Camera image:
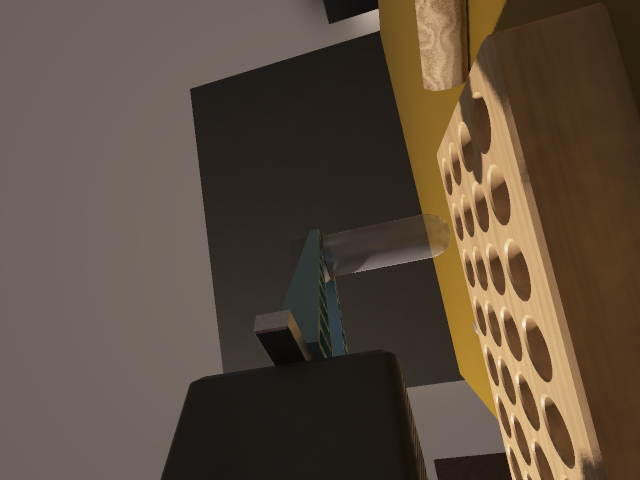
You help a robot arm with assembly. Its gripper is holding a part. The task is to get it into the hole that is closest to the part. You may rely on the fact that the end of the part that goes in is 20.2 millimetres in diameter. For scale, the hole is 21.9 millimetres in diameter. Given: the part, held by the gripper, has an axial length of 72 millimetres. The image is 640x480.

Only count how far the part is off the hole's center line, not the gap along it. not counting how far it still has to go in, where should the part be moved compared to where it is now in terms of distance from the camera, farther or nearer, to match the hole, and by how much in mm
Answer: farther, 3.8 mm
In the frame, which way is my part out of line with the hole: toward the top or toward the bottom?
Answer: bottom
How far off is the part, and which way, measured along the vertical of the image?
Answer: 8.0 mm toward the bottom
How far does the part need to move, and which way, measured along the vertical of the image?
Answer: 8.0 mm toward the top
